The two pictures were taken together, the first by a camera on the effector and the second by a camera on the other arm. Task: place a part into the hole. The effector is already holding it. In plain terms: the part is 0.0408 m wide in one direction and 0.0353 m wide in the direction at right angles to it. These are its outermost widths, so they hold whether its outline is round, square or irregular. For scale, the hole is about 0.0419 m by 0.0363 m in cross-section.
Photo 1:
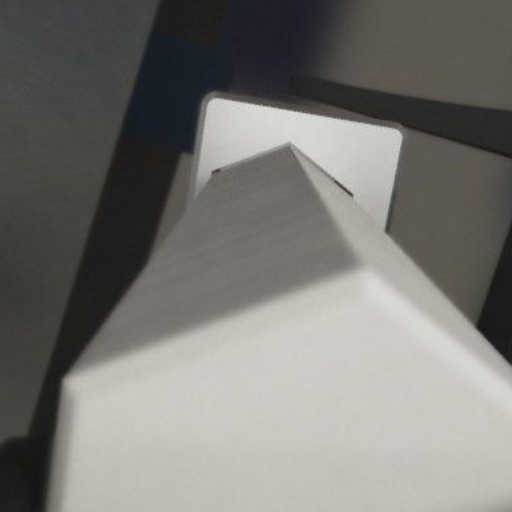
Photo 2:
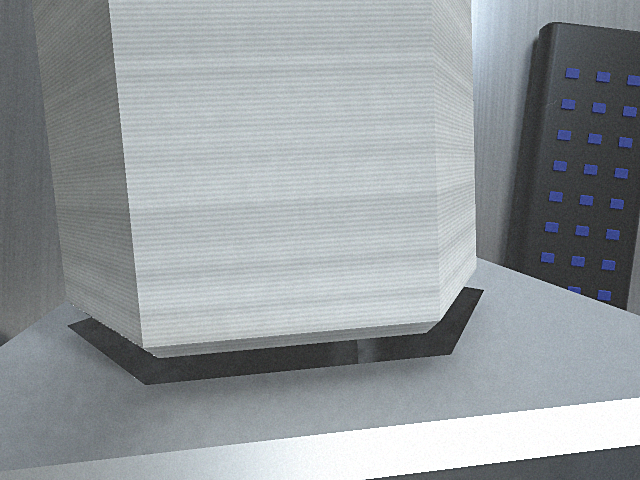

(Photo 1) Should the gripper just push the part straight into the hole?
Yes. It's lined up and straight, so guide it straight in.
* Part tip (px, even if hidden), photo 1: [276, 224]
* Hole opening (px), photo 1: [276, 223]
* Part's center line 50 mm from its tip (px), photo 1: [280, 267]
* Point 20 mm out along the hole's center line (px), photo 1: [277, 236]
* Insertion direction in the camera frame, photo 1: [-0.05, -0.17, 0.98]
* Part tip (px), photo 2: [281, 295]
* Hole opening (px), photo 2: [285, 306]
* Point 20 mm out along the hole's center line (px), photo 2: [272, 102]
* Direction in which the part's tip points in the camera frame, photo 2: [0.06, 0.99, 0.13]
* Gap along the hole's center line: 1.2 mm
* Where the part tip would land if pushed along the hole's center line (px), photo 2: [282, 307]
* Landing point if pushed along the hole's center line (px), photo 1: [276, 224]
